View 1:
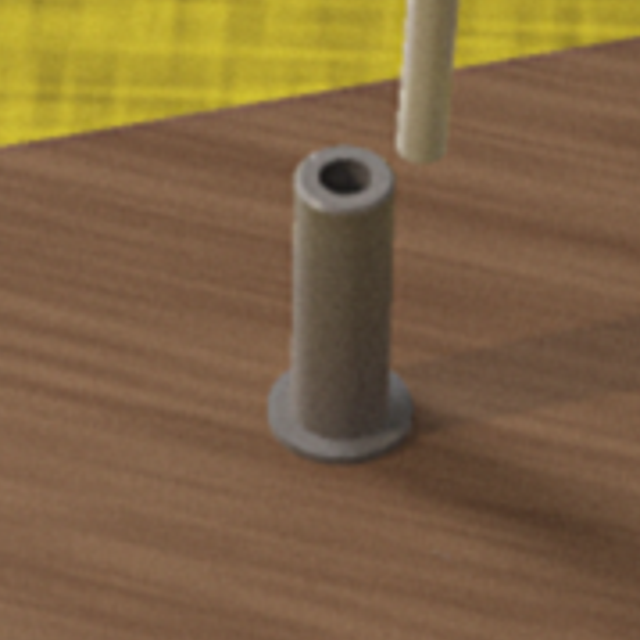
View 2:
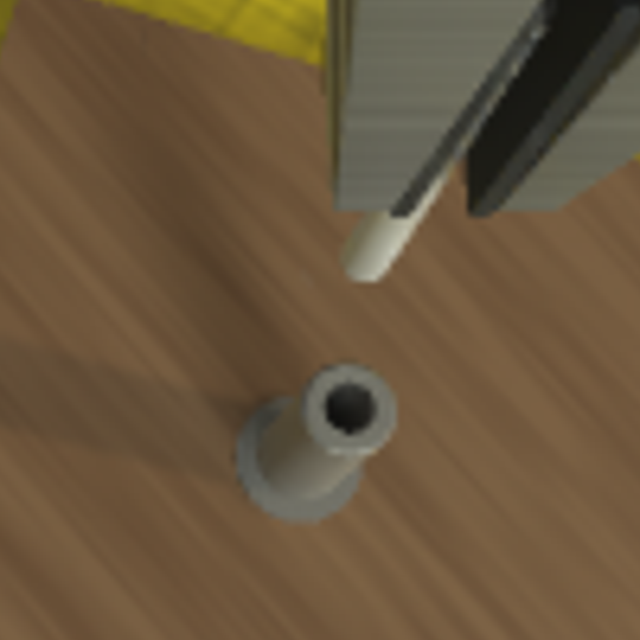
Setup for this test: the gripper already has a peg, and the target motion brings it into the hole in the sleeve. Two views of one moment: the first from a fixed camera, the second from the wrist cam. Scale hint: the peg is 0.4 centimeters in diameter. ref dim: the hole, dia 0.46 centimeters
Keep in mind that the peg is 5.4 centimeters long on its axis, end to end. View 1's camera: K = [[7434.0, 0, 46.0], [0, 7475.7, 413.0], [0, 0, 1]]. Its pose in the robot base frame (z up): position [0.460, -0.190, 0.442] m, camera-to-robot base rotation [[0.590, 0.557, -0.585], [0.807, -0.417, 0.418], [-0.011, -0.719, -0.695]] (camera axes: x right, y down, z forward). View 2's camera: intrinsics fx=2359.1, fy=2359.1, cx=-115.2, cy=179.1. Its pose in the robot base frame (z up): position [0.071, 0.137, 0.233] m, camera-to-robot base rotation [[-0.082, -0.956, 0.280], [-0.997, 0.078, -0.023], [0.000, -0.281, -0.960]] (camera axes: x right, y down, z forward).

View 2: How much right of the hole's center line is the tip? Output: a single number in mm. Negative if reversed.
-0.3

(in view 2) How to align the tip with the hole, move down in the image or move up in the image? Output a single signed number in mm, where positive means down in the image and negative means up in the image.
10.4
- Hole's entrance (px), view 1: x=345, y=176
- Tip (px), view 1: x=421, y=146
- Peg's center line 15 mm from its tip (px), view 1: x=432, y=9
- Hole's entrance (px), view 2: x=350, y=407
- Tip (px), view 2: x=364, y=259
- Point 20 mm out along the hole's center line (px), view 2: x=398, y=360
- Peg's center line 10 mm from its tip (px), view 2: x=387, y=221
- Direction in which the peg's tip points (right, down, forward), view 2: [0.01, 0.33, 0.94]
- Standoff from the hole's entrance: 11.1 mm
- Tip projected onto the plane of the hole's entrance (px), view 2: x=340, y=290
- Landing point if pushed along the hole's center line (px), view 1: x=418, y=248

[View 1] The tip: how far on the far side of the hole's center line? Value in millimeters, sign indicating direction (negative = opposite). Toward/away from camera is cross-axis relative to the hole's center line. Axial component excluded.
-8.5
